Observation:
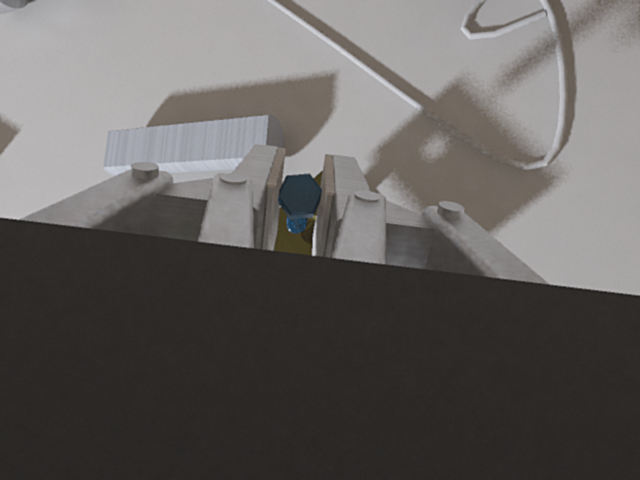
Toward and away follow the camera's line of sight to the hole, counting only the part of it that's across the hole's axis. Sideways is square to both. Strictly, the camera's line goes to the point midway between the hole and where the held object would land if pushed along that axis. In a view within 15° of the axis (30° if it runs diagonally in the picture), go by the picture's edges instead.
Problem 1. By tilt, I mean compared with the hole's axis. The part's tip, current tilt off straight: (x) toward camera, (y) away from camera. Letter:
y
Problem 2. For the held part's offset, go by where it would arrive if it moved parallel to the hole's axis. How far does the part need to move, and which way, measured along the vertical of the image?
1 mm toward the top
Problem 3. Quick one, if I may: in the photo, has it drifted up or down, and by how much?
Down, 1 mm
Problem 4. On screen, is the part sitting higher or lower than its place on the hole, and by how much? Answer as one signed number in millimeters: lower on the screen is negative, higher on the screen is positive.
-1 mm
